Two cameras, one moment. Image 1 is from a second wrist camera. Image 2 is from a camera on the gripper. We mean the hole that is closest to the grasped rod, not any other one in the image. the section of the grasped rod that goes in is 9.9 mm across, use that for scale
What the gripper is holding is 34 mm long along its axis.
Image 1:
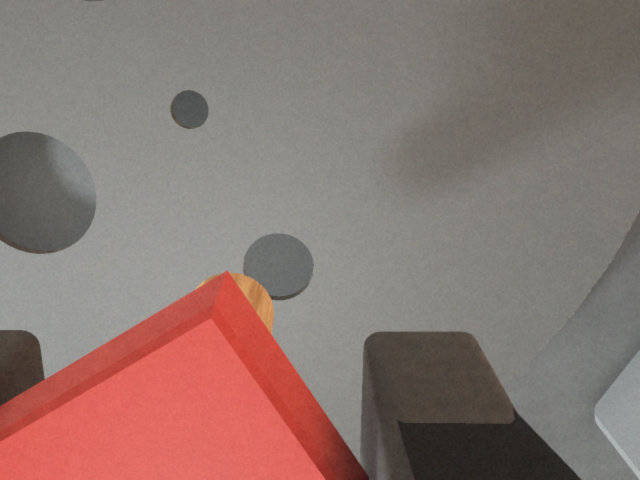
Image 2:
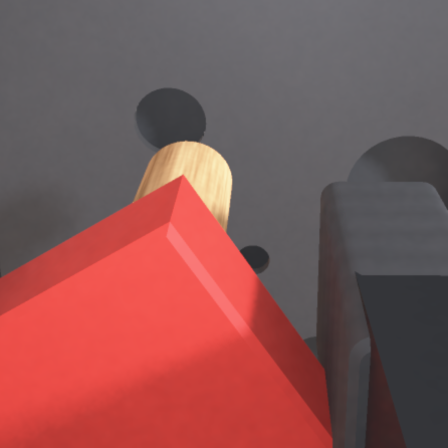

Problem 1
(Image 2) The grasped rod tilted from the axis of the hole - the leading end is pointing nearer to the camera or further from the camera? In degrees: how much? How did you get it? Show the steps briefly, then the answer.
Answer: Leading end at (188, 181)
30 mm back along its center line: (137, 376)
If it were straight, that would be at (138, 370)
The difference has a component of 6.1 px further from the camera
At about 11.75 px/mm, that's 6.1 / 11.75 = 0.5 mm
Its back end leans asin(0.5 / 30) = 1° that way, so its leading end points nearer to the camera
Answer: nearer, 1 degree

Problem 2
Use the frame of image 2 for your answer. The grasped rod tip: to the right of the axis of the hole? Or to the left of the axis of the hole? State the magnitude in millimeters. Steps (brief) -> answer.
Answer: Leading end at (188, 181), hole at (169, 122)
Gap along the axis ≈ 17.6 mm
Pushed straight in, it lands at (203, 125)
Its miss has a component of 32.6 px to the right
Scale that way ≈ 7.2 px/mm
Offset = 32.6 / 7.2 = 4.5 mm
Answer: right, 4.5 mm
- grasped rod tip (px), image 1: (231, 313)
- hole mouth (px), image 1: (278, 267)
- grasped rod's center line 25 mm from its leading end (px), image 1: (193, 436)
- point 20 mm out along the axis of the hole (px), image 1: (270, 326)
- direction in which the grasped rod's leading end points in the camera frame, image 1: [0.00, -0.27, 0.96]
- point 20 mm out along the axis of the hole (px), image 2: (143, 186)
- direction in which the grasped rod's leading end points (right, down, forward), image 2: [0.01, -0.32, 0.95]
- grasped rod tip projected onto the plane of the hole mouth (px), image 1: (245, 263)
